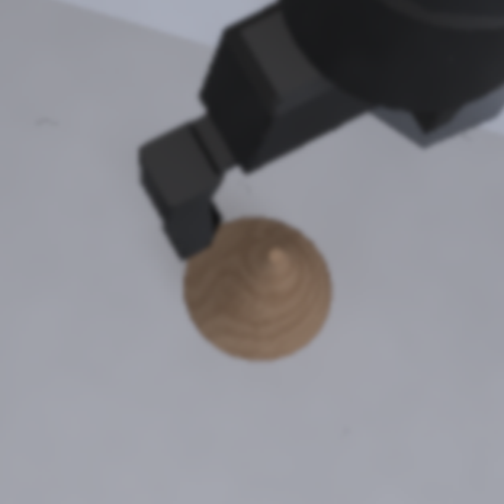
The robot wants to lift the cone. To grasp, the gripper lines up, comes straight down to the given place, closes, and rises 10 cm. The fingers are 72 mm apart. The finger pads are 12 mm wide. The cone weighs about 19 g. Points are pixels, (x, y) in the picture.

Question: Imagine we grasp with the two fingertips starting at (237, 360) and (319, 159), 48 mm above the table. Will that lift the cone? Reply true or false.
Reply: false
